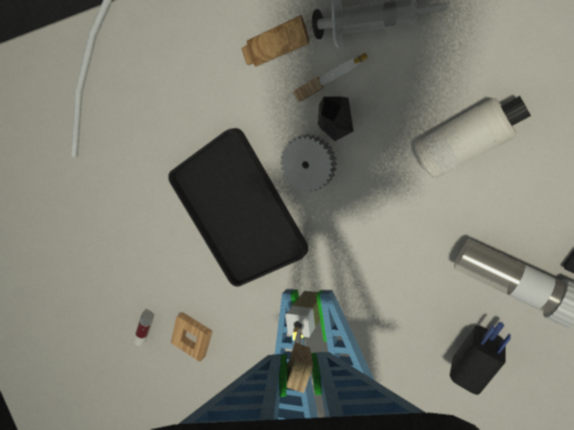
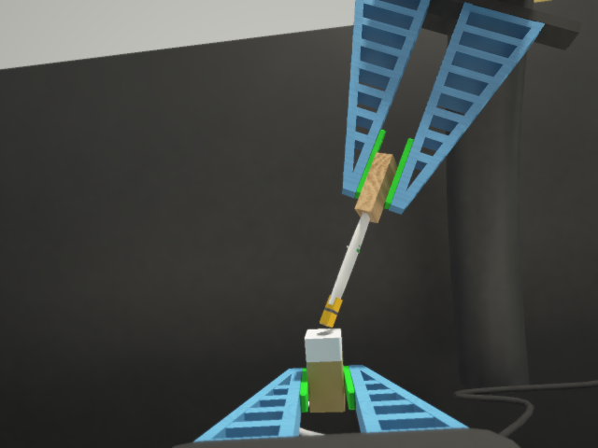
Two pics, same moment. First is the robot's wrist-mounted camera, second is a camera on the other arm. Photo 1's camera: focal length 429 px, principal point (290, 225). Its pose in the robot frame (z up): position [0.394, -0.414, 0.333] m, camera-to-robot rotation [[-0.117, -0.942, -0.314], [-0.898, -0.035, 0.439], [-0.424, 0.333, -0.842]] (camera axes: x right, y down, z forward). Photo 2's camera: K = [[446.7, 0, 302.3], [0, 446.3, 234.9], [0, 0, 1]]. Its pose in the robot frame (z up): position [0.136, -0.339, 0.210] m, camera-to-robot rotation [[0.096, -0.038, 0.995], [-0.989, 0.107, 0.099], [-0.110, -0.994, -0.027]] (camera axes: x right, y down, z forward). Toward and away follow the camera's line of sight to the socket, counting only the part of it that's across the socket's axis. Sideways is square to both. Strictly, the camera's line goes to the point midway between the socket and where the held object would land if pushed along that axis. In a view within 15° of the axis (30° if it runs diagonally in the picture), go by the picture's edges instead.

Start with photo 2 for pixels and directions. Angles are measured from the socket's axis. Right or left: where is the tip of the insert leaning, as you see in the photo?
left
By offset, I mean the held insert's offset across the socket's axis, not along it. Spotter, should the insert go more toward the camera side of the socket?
No
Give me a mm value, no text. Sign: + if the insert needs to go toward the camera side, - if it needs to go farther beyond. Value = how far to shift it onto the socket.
-1
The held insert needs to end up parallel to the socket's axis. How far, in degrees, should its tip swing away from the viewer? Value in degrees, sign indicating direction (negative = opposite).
20
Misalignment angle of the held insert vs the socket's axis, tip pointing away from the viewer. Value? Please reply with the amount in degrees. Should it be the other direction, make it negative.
-20
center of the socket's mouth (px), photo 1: (297, 325)
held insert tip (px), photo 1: (297, 331)
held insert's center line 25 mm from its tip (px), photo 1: (298, 345)
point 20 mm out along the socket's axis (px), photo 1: (280, 349)
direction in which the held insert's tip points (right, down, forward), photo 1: [0.00, 0.01, 1.00]
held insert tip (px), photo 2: (325, 325)
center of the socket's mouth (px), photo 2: (323, 333)
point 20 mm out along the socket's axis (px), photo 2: (319, 273)
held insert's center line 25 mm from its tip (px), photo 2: (351, 256)
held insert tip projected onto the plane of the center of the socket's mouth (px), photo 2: (325, 334)
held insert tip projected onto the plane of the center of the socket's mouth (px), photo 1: (299, 328)
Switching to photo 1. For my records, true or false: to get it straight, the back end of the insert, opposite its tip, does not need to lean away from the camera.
False
